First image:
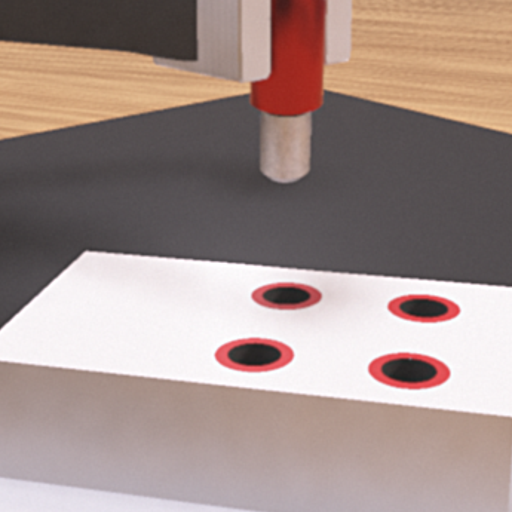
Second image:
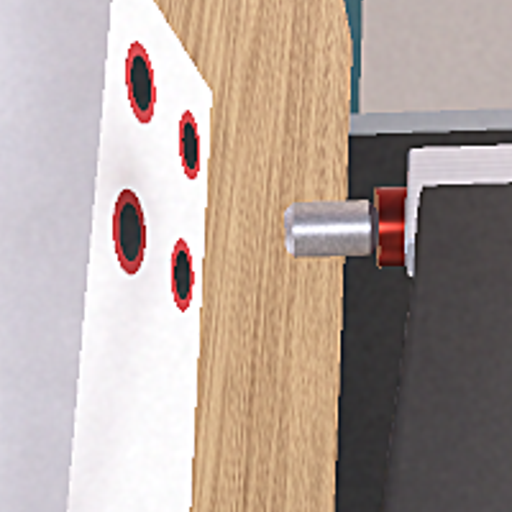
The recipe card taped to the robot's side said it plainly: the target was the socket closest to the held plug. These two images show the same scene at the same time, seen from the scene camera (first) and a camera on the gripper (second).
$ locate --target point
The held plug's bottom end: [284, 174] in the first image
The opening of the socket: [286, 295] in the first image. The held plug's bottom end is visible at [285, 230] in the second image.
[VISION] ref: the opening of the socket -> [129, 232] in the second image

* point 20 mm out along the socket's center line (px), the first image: [287, 192]
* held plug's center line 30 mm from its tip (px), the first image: [288, 9]
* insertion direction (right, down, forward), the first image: [0.00, 0.95, 0.31]
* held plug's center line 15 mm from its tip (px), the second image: [383, 227]
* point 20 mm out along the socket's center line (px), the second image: [261, 227]
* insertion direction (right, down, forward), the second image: [-1.00, 0.04, -0.02]
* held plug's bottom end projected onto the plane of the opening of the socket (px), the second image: [132, 235]
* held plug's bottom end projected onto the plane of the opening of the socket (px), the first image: [283, 298]
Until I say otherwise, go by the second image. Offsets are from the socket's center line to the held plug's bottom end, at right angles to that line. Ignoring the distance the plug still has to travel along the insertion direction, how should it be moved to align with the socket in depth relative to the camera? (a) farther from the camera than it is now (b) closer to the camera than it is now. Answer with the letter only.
b
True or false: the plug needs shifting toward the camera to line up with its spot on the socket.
True
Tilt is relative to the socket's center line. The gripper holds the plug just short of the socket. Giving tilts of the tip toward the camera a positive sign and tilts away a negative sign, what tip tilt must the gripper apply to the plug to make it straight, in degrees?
-8.9°
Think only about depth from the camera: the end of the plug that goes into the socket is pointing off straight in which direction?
Toward the camera
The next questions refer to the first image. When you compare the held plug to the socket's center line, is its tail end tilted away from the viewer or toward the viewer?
toward
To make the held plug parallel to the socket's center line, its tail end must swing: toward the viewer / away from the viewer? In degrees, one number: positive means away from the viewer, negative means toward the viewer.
8.8
